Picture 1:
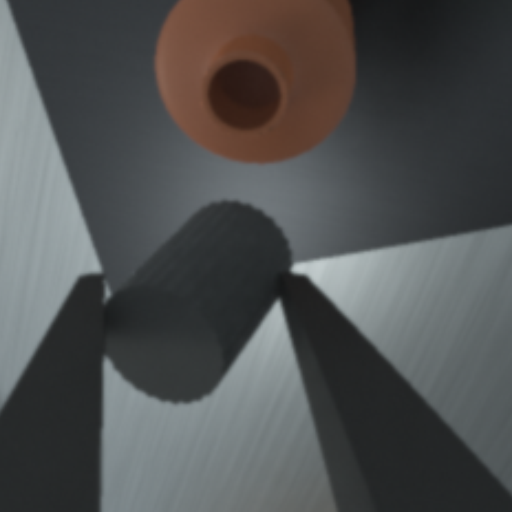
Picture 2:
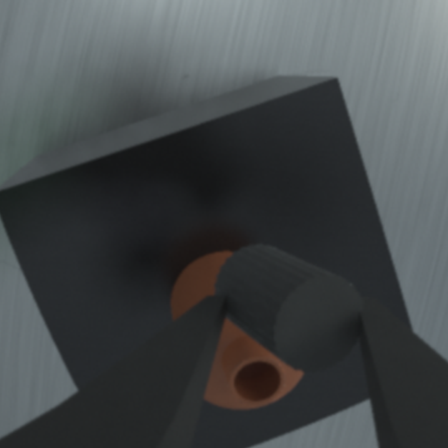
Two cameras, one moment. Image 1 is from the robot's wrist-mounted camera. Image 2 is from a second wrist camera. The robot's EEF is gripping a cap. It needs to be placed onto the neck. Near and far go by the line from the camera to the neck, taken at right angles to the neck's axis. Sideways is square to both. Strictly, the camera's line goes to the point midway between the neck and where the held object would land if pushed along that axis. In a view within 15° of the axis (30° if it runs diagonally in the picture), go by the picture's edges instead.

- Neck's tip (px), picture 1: (244, 95)
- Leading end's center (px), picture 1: (237, 254)
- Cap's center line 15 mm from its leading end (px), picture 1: (199, 298)
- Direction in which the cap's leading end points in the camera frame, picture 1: [0.50, -0.42, 0.76]
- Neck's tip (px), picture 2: (257, 381)
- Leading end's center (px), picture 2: (254, 285)
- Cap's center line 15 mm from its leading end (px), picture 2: (286, 304)
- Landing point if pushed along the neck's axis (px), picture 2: (252, 282)
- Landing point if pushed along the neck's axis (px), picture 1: (239, 246)
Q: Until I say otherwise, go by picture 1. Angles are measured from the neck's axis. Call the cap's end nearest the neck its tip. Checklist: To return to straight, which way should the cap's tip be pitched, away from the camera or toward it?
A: The tip should be pitched 5.9° away from the camera.
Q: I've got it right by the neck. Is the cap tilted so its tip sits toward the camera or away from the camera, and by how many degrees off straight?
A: Tip toward the camera, 5.9°
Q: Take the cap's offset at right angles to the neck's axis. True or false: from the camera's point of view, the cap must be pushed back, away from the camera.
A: False
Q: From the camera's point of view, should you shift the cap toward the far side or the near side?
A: The near side
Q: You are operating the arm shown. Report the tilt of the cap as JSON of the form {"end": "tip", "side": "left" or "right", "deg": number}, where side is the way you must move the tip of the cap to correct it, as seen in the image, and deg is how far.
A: {"end": "tip", "side": "left", "deg": 13.7}
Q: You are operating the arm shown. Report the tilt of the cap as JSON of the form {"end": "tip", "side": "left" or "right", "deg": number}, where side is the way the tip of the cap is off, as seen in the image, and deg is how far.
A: {"end": "tip", "side": "right", "deg": 13.7}
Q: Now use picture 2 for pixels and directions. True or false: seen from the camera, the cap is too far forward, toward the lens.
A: True
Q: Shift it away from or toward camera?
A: Away
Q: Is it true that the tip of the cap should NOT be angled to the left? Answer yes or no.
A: yes
